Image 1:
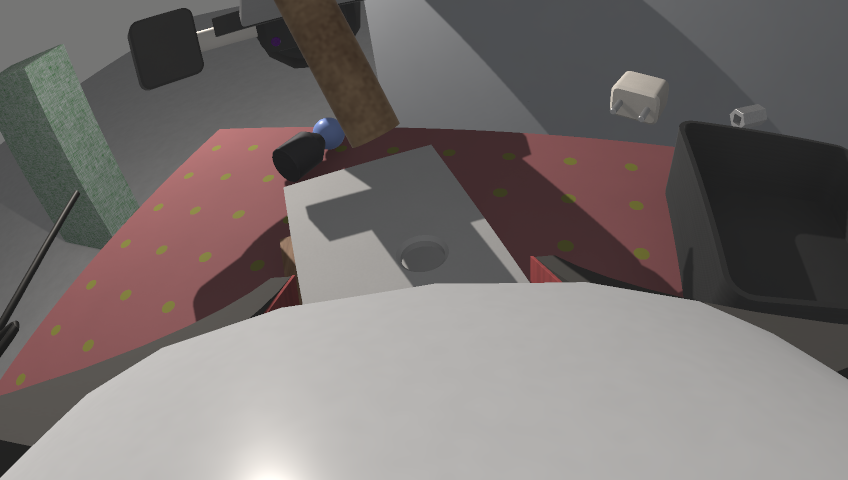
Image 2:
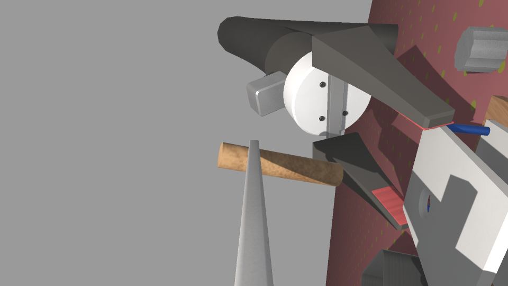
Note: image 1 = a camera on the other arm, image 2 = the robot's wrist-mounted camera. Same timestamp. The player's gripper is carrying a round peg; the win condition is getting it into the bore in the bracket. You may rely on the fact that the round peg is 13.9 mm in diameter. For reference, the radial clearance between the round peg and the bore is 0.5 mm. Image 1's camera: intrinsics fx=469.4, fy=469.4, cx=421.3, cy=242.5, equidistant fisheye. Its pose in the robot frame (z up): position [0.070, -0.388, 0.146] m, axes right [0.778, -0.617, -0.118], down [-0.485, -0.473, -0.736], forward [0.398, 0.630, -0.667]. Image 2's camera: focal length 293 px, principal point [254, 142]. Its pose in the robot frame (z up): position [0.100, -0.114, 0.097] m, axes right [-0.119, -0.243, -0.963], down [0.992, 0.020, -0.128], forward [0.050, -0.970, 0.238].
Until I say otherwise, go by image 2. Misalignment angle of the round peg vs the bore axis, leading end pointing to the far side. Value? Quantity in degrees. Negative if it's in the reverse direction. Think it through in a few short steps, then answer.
If it were straight, the round peg would be seen about 87° from end-on
It's seen about 60° from end-on
Its rear end leans 87 - 60 = 27° to the near side, so its leading end points to the far side
=> 27
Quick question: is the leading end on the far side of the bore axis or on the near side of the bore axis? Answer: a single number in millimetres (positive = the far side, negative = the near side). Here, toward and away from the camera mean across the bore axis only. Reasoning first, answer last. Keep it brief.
Image 2: leading end at [337, 175], bore at [424, 203]
Image 1: leading end at [375, 135], bore at [422, 252]
Let g be the gap along the axis, d the offset away from image 2's camera, and s the offset downward in image 2
s ≈ -8.2 mm
In image 2 it looks 45.3 mm out along the axis: 0.96 g + 0.3 d + 0.01 s = 45.3
In image 1 it looks 31.8 mm out along the axis: 0.73 g - 0.52 d + 0.44 s = 31.8
Solving: g = 47.6 mm, d = -1.2 mm
=> -1.2
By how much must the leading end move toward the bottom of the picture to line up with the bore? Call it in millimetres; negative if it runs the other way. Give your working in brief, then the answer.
Leading end at [337, 175], bore at [424, 203]
Gap along the axis ≈ 47.8 mm
Pushed straight in, it lands at [426, 188]
Its miss has a component of 15.0 px toward the top of the picture
Scale that way ≈ 1.82 px/mm
Offset = 15.0 / 1.82 = 8.2 mm
=> 8.2
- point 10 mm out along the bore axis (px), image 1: [418, 229]
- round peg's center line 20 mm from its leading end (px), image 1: [340, 67]
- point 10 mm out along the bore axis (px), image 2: [404, 200]
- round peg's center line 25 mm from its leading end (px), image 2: [297, 168]
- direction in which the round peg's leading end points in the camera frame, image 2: [0.96, 0.18, 0.23]
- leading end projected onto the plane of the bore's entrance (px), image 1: [402, 265]
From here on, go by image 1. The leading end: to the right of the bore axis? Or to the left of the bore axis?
left
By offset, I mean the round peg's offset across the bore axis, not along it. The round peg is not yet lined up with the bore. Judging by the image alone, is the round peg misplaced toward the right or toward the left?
Toward the left
